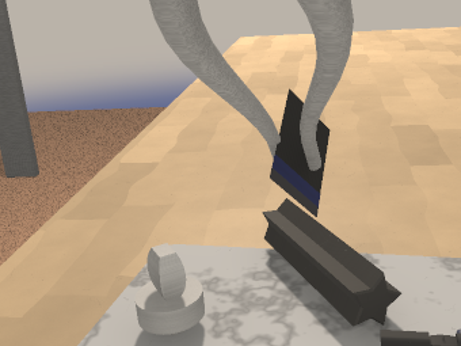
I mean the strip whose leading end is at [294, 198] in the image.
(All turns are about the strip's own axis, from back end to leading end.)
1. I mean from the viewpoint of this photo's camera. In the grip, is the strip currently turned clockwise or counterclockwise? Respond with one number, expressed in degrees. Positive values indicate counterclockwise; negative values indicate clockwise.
+27
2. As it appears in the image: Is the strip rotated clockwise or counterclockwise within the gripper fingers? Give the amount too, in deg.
Counterclockwise, 27°
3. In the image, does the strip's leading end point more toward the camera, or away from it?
Toward
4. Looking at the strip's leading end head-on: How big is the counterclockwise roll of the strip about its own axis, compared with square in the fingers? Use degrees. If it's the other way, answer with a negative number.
+27
